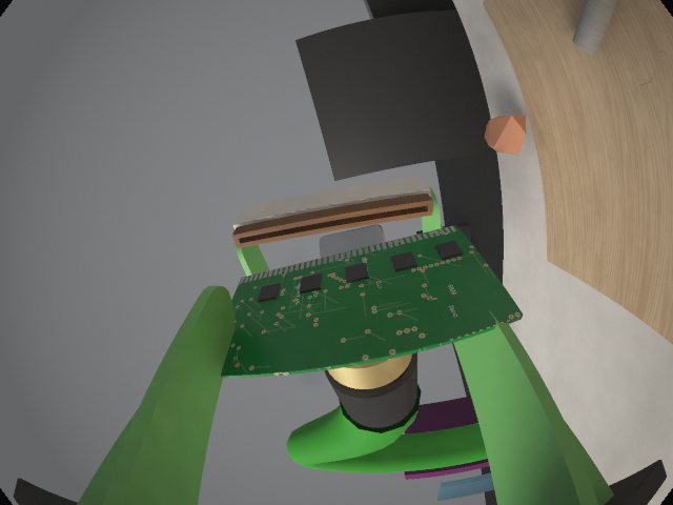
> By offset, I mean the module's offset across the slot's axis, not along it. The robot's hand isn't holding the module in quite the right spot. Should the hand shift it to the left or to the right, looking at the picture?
It should shift it to the left.
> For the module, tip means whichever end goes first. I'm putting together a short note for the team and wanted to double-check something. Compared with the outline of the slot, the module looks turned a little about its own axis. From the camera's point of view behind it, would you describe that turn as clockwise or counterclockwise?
Counterclockwise
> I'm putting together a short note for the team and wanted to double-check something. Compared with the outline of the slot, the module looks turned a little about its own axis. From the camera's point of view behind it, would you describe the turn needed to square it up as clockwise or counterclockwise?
Clockwise
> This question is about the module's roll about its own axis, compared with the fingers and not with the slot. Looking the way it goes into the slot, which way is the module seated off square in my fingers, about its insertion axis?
Counterclockwise
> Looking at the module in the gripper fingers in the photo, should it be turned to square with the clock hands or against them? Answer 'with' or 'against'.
with
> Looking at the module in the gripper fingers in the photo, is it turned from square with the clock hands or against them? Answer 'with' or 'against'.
against
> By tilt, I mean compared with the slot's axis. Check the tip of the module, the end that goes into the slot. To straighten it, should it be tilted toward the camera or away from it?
Toward the camera
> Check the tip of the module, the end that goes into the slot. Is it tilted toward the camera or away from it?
Away from it
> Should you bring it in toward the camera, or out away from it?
In toward the camera
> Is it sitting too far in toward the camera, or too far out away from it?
Too far out away from it
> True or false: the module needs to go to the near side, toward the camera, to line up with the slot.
True
